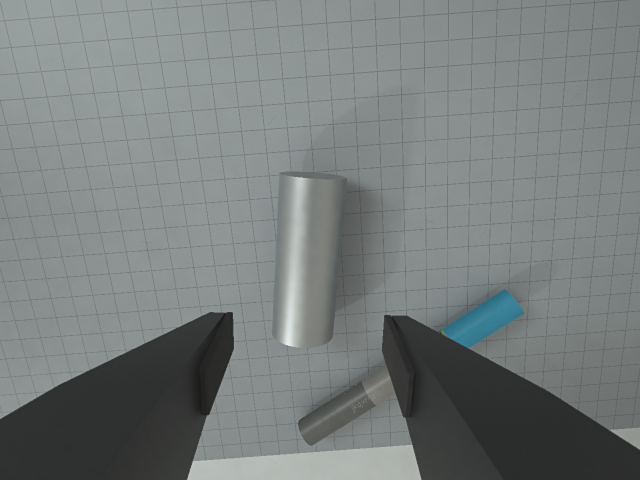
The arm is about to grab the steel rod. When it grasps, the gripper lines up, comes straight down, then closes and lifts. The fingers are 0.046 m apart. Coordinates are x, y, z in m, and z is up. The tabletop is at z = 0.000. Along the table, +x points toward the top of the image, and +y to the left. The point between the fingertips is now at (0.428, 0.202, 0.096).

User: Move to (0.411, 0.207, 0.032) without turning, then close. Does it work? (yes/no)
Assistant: no

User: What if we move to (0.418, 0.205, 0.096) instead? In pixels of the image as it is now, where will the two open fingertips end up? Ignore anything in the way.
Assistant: (226, 357) and (372, 359)

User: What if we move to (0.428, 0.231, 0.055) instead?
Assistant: (183, 283) and (296, 285)

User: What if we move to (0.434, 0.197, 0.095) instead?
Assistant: (252, 309) and (401, 312)
